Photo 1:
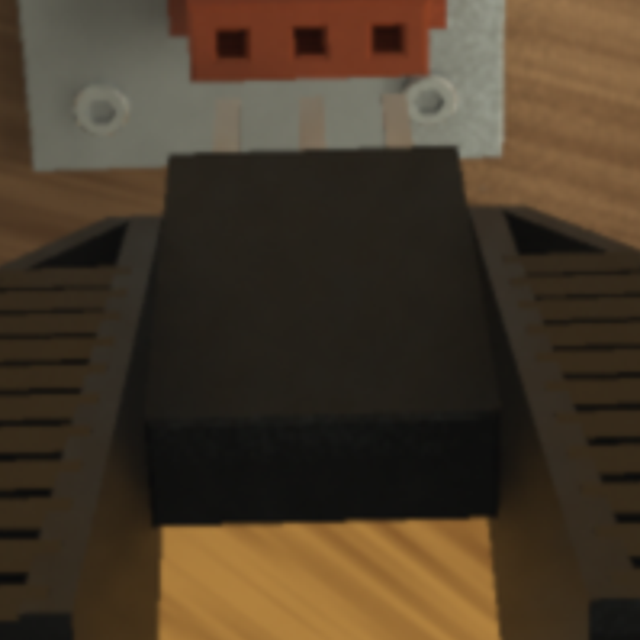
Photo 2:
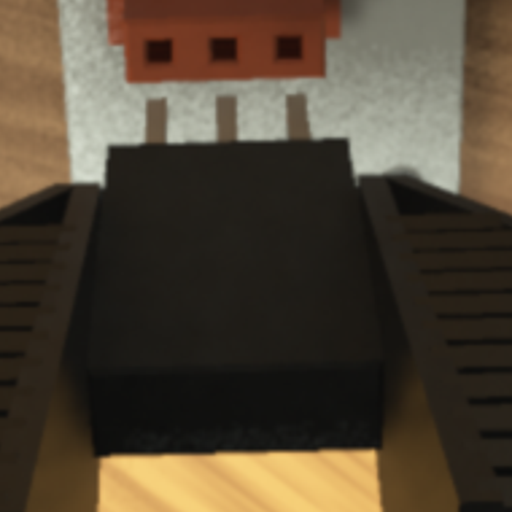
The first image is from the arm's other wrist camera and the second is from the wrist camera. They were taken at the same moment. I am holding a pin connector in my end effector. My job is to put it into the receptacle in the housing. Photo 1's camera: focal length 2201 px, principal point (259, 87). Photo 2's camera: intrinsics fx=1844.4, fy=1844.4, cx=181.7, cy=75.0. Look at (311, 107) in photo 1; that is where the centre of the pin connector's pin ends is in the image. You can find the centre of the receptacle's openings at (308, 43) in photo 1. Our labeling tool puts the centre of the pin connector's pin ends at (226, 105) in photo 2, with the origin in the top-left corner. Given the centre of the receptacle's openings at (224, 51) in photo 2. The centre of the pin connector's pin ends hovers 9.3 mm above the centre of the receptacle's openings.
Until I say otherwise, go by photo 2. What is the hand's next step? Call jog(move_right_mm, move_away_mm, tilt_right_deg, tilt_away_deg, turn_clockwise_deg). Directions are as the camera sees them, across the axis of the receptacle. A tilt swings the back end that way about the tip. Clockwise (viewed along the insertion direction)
jog(0.0, 0.0, 0, 0, 0)
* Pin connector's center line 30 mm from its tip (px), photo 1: (320, 381)
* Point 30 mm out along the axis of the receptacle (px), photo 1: (317, 284)
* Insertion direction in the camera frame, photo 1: [0.01, -0.44, 0.90]
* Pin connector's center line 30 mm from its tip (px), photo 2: (234, 335)
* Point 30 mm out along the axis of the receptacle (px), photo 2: (231, 252)
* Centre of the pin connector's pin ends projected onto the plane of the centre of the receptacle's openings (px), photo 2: (224, 51)
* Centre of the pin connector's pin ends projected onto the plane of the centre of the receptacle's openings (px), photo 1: (309, 43)
